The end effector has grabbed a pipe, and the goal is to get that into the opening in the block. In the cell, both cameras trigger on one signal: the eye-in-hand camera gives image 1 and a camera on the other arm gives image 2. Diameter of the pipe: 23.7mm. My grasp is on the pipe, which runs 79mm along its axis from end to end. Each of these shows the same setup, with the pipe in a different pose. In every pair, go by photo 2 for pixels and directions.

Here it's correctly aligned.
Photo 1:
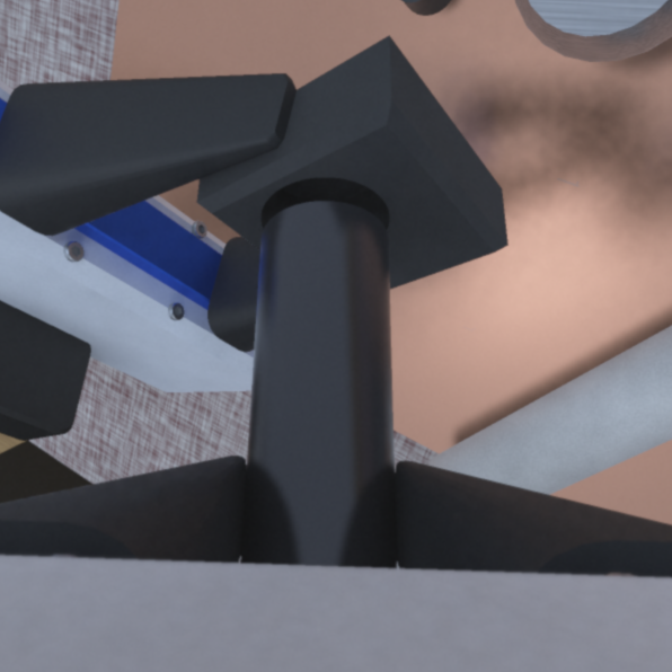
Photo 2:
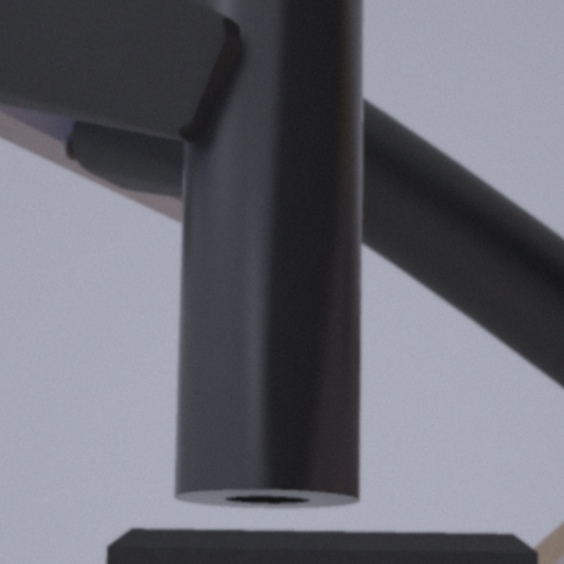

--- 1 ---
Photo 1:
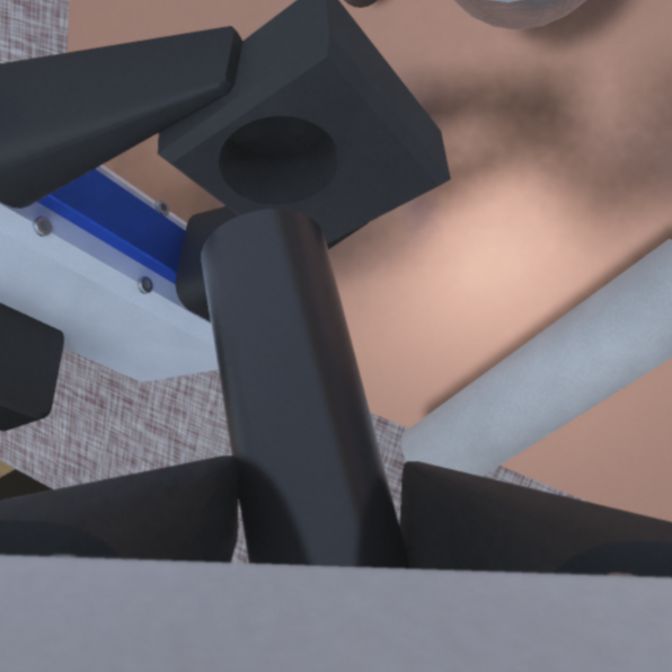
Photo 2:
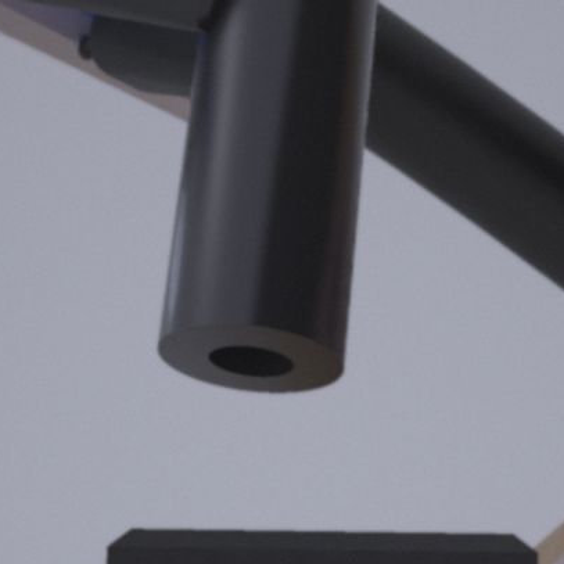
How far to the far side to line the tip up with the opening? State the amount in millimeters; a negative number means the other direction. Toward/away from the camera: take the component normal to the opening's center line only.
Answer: 3.0
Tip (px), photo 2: [251, 362]

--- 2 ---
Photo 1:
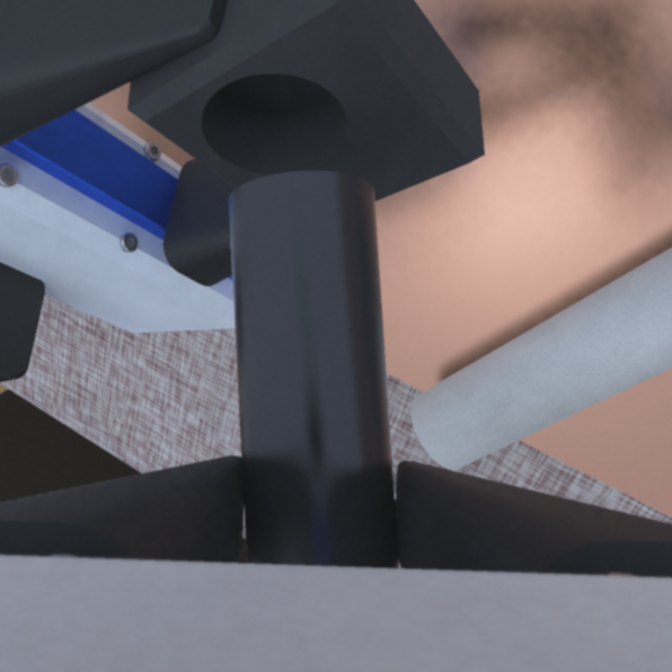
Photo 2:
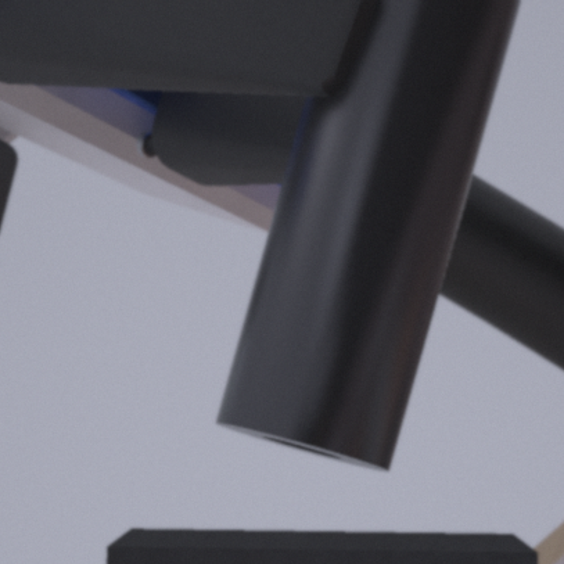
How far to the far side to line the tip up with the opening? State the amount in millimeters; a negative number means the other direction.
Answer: -2.3
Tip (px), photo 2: [302, 447]
